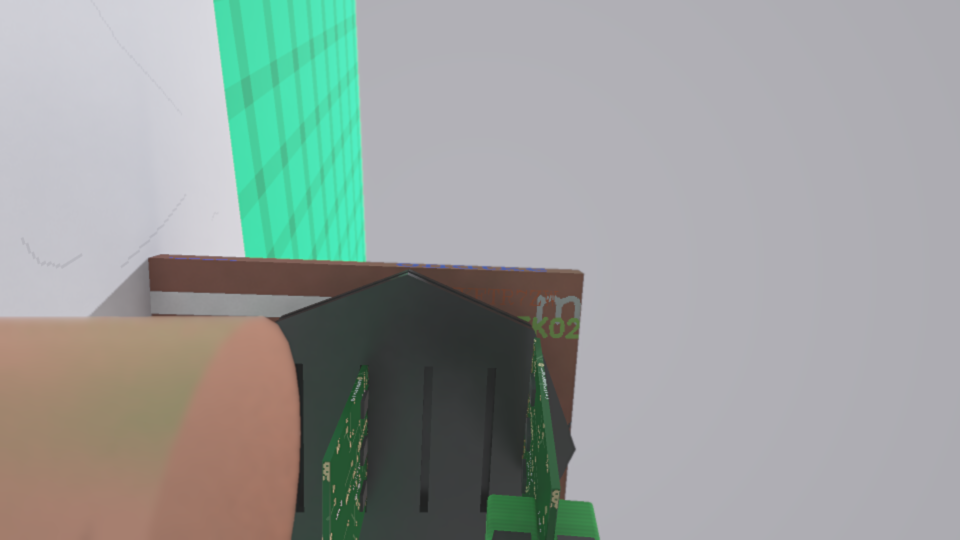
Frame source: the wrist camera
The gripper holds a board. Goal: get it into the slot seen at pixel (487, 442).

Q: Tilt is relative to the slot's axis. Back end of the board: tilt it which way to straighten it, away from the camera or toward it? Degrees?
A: Toward the camera, 8°
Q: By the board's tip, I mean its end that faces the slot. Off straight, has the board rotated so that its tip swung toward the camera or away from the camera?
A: Toward the camera
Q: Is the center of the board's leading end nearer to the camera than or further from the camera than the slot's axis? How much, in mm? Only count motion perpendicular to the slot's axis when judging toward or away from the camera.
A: Nearer, 9.2 mm
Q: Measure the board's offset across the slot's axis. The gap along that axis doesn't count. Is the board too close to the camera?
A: Yes.
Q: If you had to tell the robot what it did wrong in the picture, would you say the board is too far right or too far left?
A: I'd say it's too far right.
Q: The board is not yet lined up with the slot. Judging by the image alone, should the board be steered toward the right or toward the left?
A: Toward the left
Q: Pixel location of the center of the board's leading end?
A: (530, 408)
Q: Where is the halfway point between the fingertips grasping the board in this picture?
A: (539, 511)
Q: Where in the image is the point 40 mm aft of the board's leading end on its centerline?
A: (538, 512)
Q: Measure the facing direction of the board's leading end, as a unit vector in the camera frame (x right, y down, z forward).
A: [0.04, -0.34, 0.94]
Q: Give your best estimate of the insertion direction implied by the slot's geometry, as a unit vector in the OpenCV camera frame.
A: [-0.07, -0.18, 0.98]
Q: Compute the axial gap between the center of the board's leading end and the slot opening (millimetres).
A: 4.3 mm
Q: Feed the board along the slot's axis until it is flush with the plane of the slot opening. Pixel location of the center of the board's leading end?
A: (527, 401)
